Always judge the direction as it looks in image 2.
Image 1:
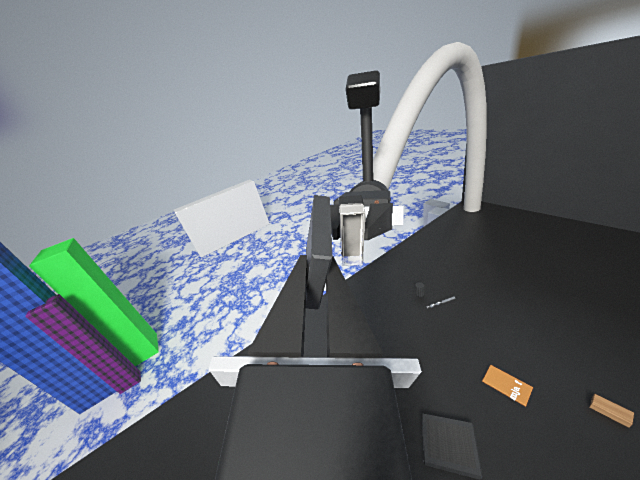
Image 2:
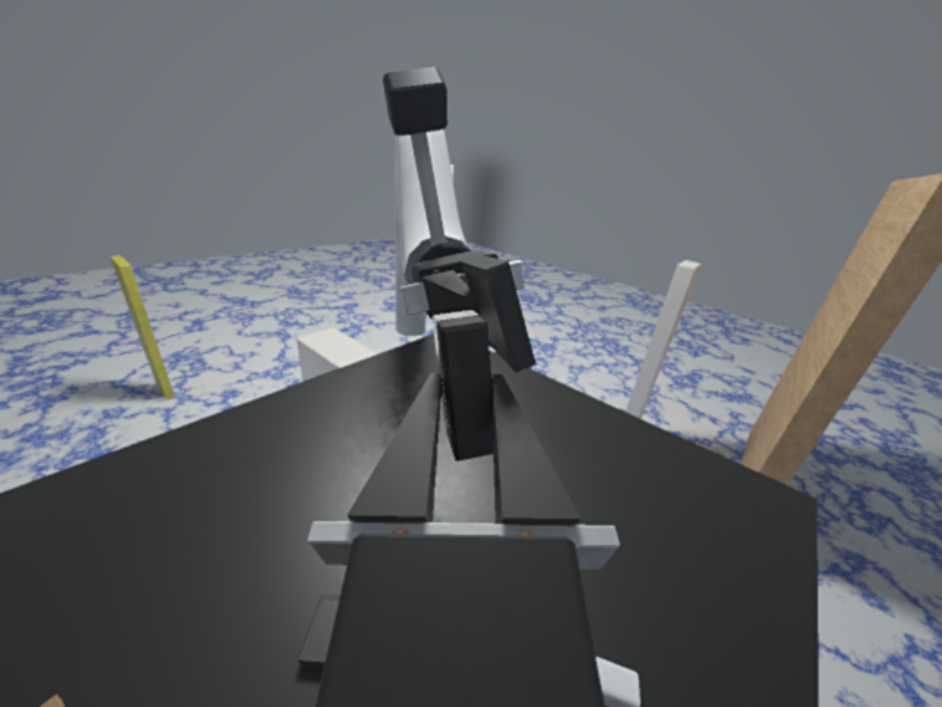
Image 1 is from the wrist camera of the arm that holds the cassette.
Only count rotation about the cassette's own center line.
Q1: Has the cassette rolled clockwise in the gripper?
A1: no

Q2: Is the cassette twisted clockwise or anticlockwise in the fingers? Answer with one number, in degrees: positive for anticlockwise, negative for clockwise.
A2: 7
